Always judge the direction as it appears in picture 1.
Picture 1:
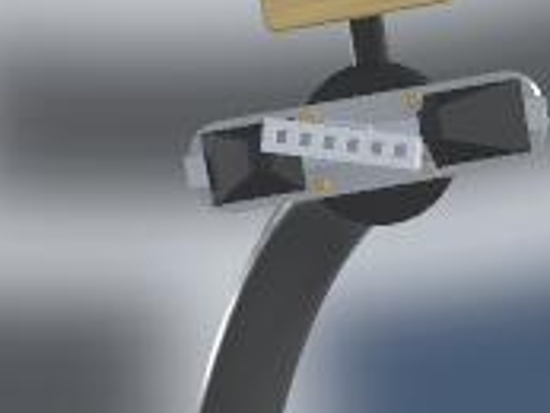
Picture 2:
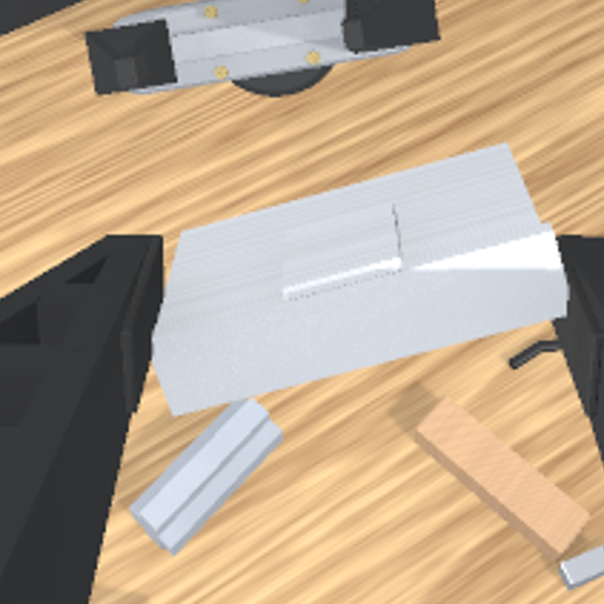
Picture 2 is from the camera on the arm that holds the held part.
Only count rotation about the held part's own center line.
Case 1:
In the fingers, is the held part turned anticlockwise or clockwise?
Clockwise
